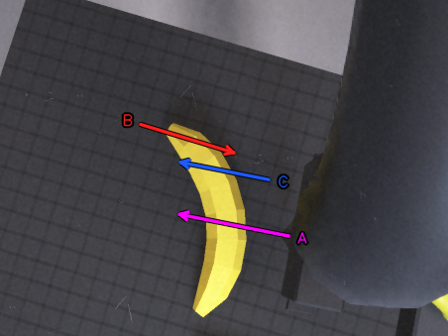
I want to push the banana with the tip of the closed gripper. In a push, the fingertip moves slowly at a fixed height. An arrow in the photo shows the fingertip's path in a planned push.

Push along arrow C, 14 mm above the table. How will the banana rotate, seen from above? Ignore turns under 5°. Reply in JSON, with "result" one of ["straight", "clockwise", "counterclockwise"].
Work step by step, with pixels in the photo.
The push goes from (268, 179) to (180, 162).
In the photo, it goes mostly left.
The center of mass is at (215, 214).
The push's line passes above the center of mass.
Pushing left, above the center of mass, turns it counterclockwise.
Answer: {"result": "counterclockwise"}
